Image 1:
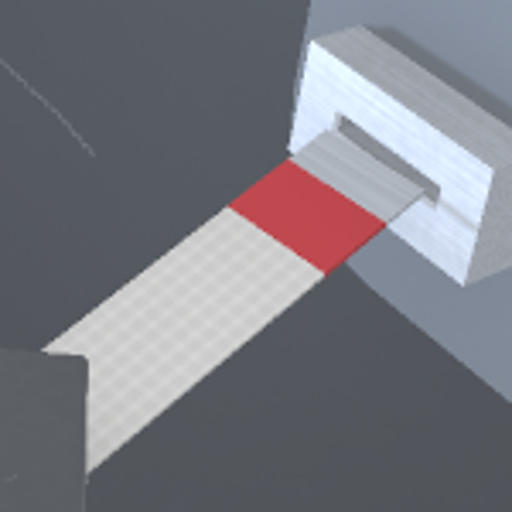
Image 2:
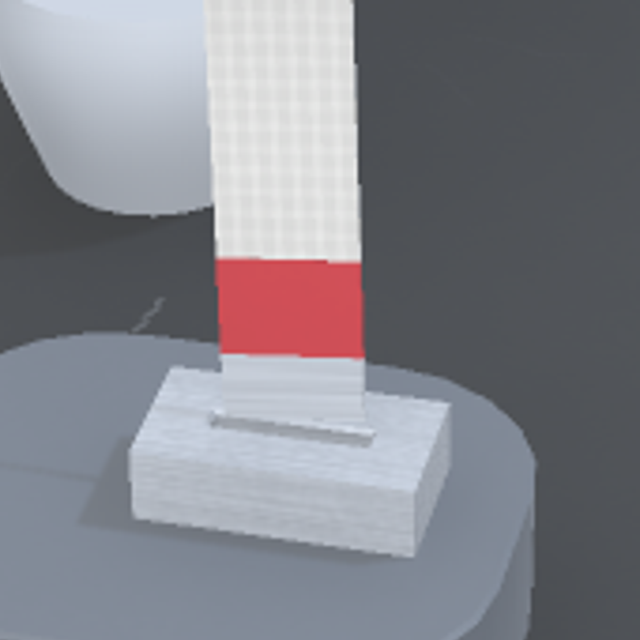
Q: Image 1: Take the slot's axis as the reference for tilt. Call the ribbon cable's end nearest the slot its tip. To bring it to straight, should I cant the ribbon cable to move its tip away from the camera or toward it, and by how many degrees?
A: Tip away from the camera, 8°
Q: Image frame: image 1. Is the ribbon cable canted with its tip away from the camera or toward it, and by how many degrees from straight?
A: Tip toward the camera, 8°
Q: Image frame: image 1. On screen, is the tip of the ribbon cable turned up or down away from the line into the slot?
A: up
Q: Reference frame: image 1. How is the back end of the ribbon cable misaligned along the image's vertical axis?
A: Tilted down
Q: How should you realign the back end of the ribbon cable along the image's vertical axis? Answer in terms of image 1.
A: Tilt it up
